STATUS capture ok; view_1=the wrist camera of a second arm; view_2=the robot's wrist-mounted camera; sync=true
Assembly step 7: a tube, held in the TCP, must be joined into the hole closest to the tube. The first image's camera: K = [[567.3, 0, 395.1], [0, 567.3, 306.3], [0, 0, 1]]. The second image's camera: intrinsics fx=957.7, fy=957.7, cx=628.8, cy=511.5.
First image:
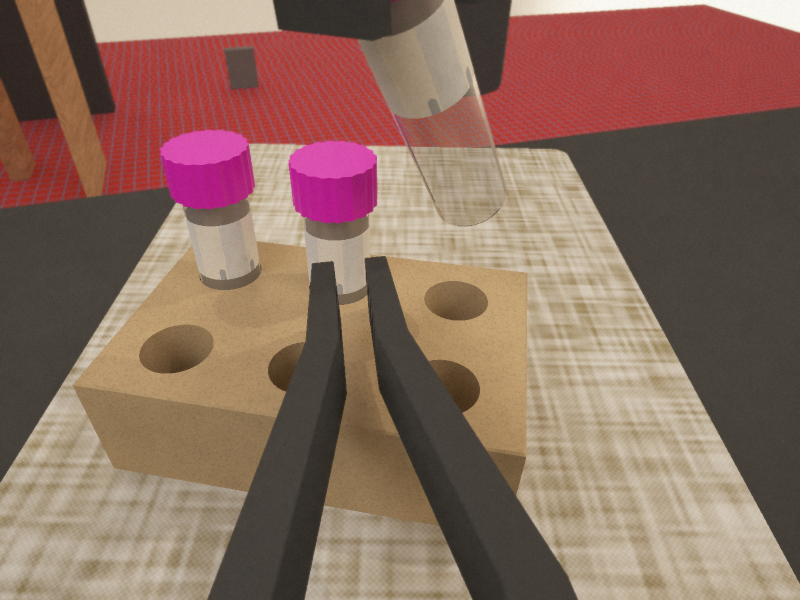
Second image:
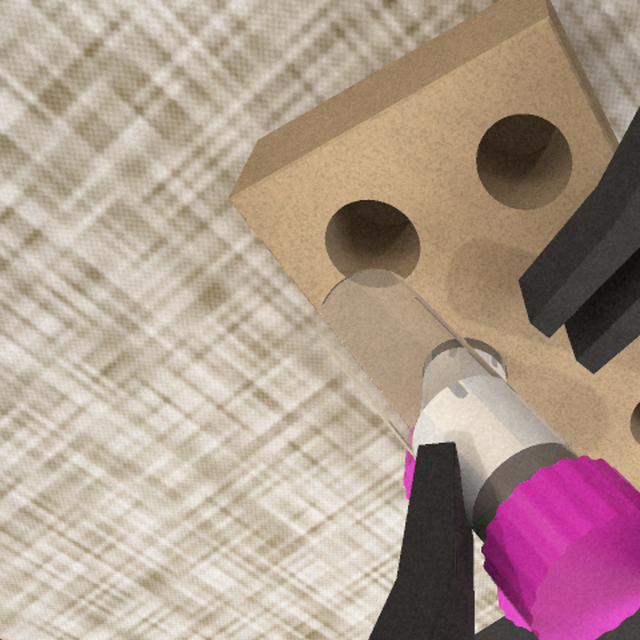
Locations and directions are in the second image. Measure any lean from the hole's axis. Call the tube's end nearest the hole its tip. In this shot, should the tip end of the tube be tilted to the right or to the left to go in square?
It should be tilted to the right.
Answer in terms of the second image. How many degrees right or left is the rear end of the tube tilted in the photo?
29° right.
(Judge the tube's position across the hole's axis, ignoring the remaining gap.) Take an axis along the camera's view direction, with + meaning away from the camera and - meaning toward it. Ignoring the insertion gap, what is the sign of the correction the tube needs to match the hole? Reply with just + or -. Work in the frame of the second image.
+
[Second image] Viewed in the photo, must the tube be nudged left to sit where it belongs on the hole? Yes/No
Yes
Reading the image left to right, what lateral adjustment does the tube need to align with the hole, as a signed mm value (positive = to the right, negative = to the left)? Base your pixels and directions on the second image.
-1.3 mm
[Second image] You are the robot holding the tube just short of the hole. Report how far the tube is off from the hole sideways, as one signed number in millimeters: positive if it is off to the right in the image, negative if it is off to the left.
+1.3 mm
